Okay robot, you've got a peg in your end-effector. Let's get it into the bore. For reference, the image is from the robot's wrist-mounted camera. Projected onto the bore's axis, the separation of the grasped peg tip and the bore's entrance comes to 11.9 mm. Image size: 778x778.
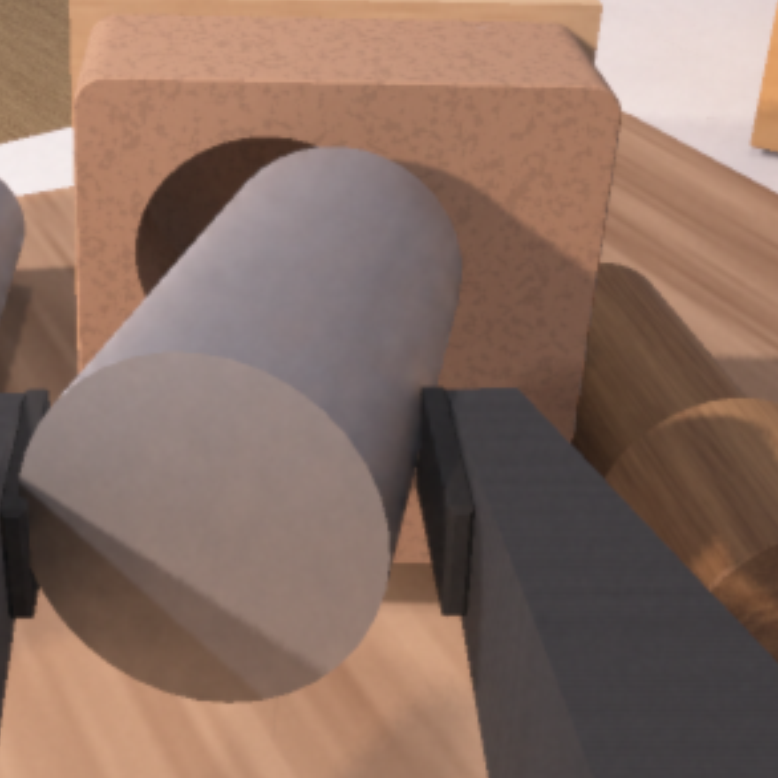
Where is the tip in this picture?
(337, 266)
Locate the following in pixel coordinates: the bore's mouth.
(264, 254)
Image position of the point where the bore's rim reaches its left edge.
(136, 267)
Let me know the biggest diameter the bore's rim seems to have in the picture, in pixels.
259 px
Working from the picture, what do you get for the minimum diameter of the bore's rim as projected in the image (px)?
226 px
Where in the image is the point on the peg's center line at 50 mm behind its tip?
(239, 452)
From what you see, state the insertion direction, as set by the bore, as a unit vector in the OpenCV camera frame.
[0.02, -0.41, 0.91]
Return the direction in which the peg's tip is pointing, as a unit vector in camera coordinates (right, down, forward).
[0.26, -0.24, 0.94]
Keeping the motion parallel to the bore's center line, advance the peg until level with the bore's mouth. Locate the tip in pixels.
(330, 220)
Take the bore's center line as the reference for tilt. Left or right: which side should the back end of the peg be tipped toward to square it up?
Right
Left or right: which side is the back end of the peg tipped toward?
Left
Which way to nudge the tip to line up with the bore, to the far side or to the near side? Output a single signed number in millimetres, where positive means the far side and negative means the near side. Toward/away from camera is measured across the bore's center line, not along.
4
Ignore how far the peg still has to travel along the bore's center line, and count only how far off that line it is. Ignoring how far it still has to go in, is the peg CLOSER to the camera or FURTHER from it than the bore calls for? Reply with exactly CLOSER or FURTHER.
CLOSER
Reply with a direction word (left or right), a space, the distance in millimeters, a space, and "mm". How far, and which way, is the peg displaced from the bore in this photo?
right 9 mm
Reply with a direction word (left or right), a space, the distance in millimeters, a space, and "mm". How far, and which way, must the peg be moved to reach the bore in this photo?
left 9 mm
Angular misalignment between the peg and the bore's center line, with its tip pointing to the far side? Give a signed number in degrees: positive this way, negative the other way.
12
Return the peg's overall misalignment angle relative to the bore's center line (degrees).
17°
